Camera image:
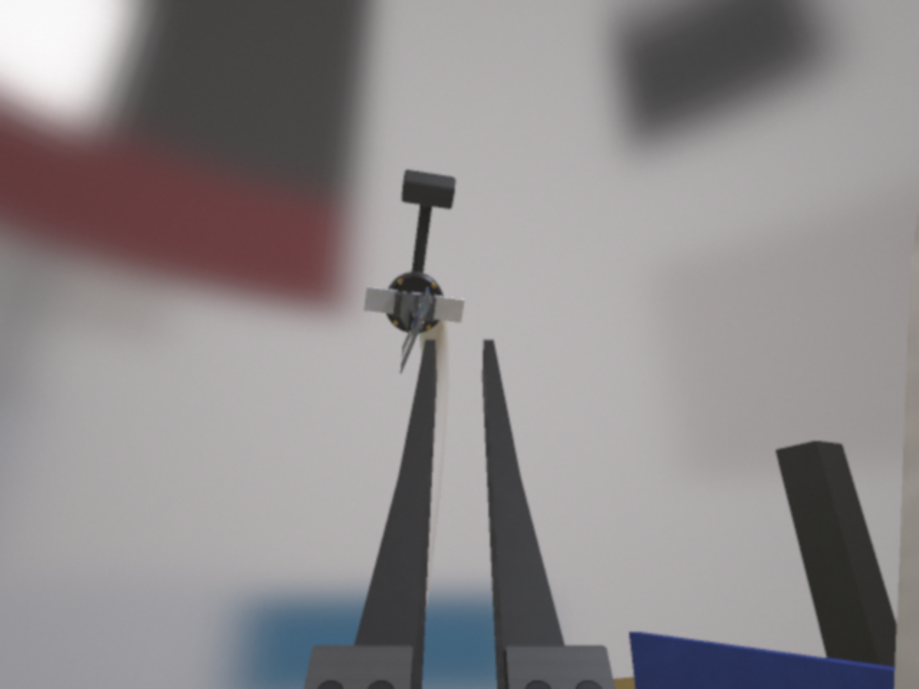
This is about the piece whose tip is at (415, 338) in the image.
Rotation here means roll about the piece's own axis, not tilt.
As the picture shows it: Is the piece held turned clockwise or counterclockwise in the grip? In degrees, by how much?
clockwise, 16 degrees
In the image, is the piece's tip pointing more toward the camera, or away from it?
toward
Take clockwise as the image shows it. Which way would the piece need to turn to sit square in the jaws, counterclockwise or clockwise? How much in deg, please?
counterclockwise, 16 degrees
